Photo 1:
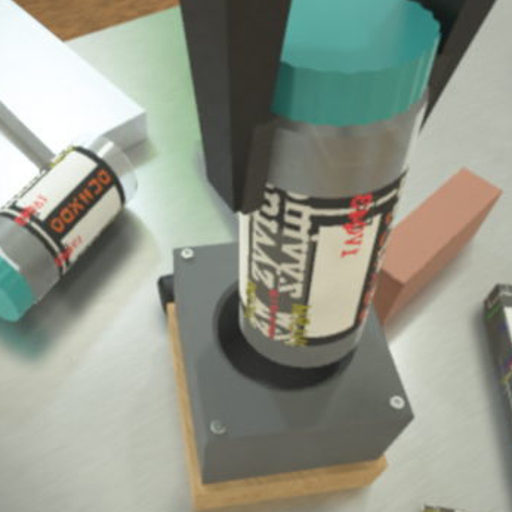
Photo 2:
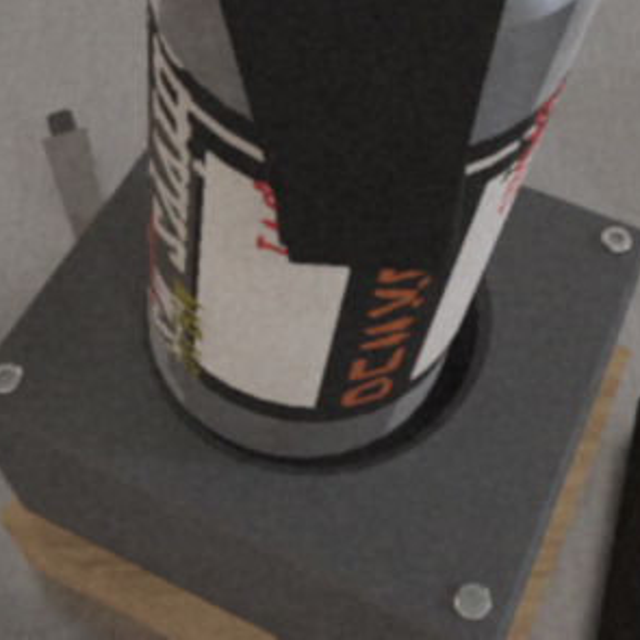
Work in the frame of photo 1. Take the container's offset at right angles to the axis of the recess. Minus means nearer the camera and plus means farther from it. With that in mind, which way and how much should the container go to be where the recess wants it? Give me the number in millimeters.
-1.9 mm
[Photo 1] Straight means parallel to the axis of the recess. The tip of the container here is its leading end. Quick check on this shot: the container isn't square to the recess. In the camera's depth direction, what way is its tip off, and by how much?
Toward the camera, 5°
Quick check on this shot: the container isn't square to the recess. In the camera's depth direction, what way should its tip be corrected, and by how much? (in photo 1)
Away from the camera, 5°
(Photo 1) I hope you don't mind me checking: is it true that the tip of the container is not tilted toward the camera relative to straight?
No
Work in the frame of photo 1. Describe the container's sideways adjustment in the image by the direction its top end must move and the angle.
Right, 6°
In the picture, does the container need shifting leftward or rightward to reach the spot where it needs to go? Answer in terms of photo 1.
It needs shifting leftward.
